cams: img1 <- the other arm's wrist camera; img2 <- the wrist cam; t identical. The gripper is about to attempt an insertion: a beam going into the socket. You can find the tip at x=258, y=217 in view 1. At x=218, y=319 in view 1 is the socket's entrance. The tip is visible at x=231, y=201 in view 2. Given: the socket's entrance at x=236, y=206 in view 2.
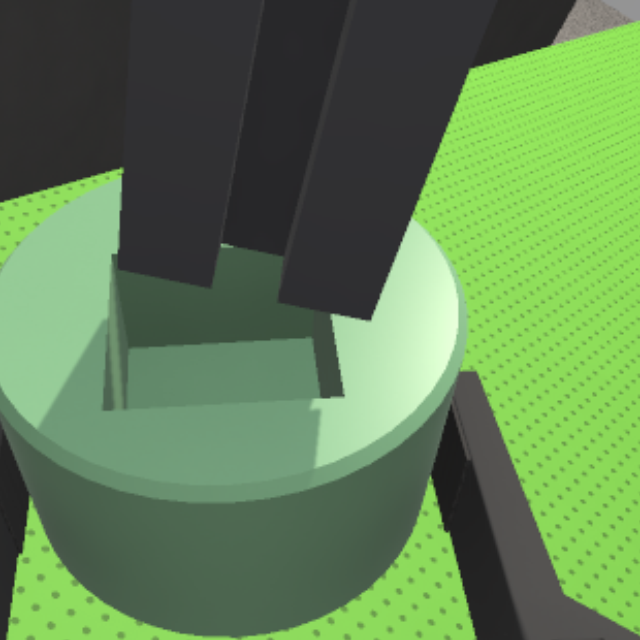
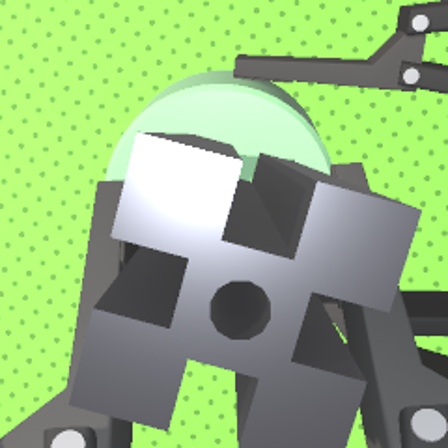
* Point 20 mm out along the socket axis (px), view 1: x=211, y=196
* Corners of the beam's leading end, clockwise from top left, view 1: x=163, y=129, x=377, y=173, x=370, y=321, x=117, y=269
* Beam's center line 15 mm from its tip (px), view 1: x=283, y=104
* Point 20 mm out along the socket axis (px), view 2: x=235, y=226
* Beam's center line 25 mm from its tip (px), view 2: x=232, y=210
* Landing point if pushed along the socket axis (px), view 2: x=232, y=187
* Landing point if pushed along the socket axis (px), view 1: x=258, y=308
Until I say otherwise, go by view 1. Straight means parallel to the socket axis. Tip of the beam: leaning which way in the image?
Left
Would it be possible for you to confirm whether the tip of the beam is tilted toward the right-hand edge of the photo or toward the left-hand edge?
It is tilted toward the left-hand edge.
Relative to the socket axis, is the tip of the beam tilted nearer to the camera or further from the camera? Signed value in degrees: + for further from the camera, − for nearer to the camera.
0
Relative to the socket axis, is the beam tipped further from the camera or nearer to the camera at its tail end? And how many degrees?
0°
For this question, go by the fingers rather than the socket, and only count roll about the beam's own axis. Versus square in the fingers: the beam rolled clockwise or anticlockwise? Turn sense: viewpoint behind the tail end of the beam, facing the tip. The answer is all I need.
Clockwise
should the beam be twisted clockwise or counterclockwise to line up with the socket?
counterclockwise
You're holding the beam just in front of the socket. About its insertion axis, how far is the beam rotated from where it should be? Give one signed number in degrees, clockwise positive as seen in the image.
+10°
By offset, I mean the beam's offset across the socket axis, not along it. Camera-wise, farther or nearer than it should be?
Farther
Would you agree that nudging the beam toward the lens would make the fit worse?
No
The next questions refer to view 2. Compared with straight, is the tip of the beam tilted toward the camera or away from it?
The tip is tilted 11° away from the camera.
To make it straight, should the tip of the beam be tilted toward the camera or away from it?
The tip should be tilted 11° toward the camera.
